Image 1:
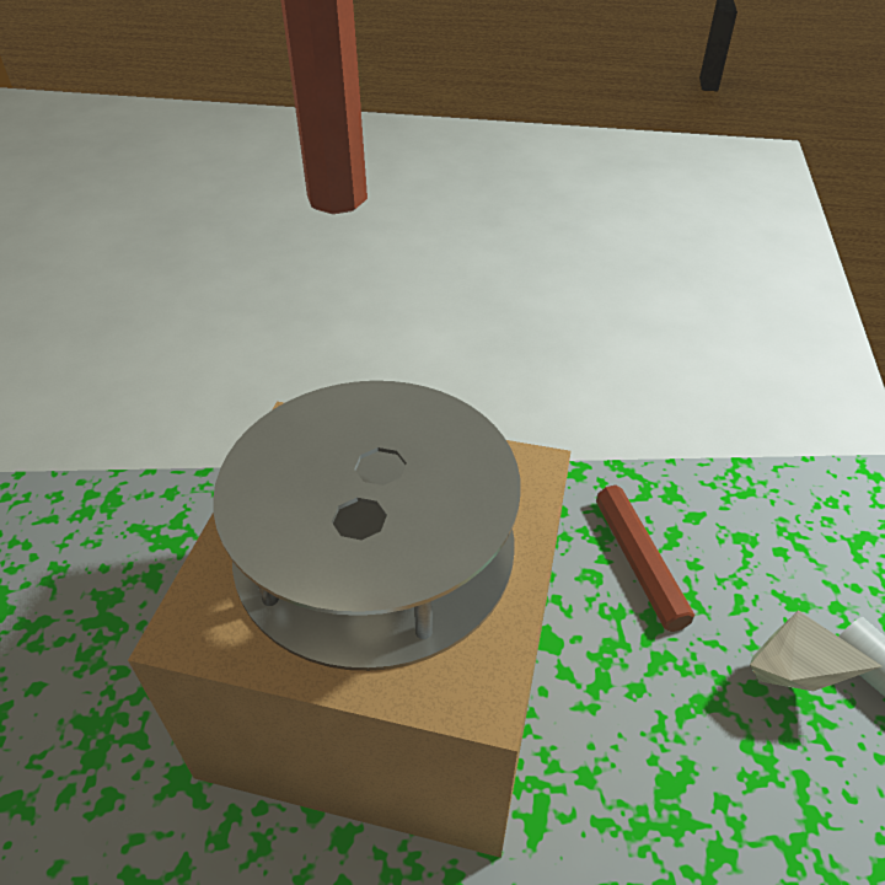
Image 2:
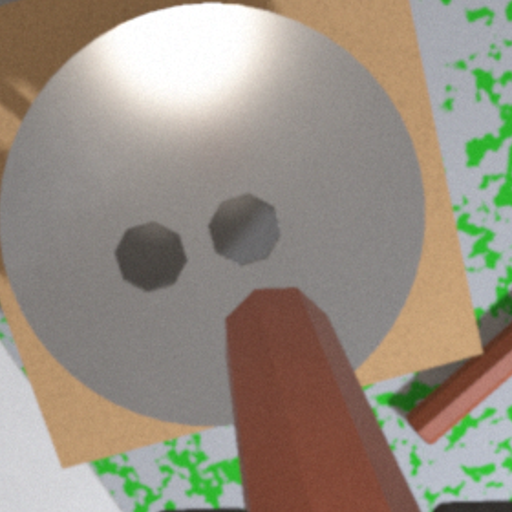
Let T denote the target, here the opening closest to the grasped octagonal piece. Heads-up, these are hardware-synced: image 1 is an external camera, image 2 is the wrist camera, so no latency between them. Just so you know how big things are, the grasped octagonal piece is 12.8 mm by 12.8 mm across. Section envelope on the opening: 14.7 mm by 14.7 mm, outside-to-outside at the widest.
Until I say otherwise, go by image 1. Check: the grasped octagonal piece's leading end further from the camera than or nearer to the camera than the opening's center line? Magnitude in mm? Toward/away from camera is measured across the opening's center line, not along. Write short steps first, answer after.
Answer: Image 1: tip at (337, 201), opening at (380, 465)
Image 2: tip at (275, 334), opening at (244, 230)
Let g be the gap along the axis, d the offset away from image 1's camera, and s the offset to the right in image 1
s ≈ -4.6 mm
In image 1 it looks 60.4 mm out along the axis: 0.68 g + 0.73 d + 0.01 s = 60.4
In image 2 it looks -0.2 mm across the axis (right is positive): 0.94 d + 0.33 s = -0.2
Solving: g = 87.4 mm, d = 1.4 mm
So: further, 1.4 mm
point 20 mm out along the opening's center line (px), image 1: (376, 418)
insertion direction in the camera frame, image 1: [0.00, 0.70, 0.71]
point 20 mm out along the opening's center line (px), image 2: (251, 251)
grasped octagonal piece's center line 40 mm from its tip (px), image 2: (316, 476)
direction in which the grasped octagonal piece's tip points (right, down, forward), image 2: [-0.02, -0.32, 0.95]
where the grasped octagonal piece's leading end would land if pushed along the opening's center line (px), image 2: (237, 208)
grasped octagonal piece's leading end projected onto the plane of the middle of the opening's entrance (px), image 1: (365, 464)
